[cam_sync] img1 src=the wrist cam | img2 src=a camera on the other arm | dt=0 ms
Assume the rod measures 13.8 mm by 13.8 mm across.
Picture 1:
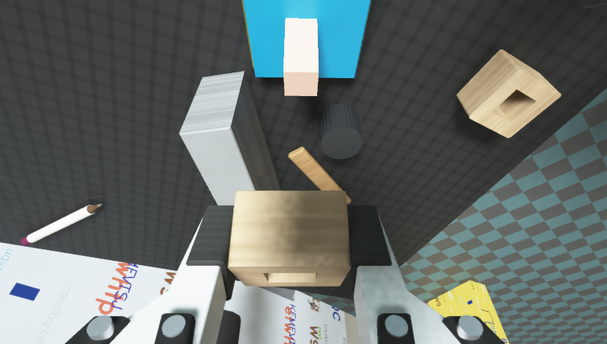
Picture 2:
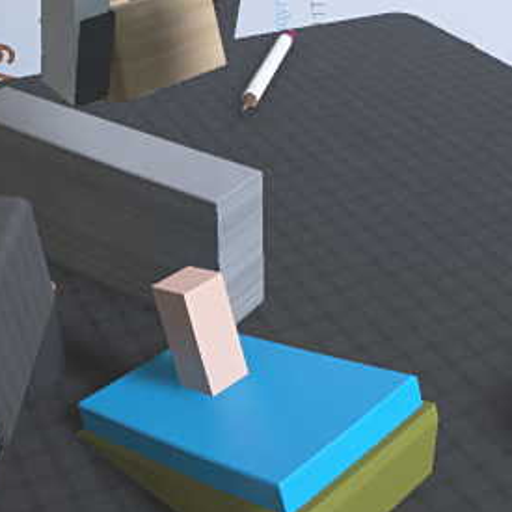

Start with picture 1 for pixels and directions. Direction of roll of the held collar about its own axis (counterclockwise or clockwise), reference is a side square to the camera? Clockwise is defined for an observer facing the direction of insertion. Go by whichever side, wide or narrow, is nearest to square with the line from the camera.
counterclockwise

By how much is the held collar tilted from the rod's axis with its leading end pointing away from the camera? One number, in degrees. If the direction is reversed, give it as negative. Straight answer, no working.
0

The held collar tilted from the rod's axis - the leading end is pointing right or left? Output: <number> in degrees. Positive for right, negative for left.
0

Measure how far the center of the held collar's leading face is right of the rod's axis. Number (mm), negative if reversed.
-3

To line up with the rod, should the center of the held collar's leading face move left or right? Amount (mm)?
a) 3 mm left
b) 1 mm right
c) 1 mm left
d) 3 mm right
d

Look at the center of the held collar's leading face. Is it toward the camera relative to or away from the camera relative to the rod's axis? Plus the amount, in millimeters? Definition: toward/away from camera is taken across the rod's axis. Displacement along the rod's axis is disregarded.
away, 1 mm

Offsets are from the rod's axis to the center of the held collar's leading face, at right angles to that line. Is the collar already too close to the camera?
No
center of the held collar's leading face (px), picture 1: [292, 210]
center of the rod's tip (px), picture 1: [300, 84]
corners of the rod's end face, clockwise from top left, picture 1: [283, 71], [318, 72], [316, 96], [284, 95]
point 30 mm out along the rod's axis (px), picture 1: [300, 146]
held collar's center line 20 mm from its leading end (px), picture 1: [291, 271]
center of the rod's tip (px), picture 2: [186, 279]
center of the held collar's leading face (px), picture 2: [141, 82]
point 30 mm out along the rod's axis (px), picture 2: [158, 175]
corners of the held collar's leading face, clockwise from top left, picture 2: [57, 101], [150, 66], [228, 63], [131, 101]
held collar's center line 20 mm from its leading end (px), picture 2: [124, 7]
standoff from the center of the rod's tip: 54 mm
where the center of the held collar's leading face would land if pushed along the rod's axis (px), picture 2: [191, 275]
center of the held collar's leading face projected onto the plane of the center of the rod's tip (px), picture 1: [294, 86]

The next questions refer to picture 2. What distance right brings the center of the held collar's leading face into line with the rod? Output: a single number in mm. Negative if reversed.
-2

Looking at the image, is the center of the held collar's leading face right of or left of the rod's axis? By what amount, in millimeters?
right, 2 mm
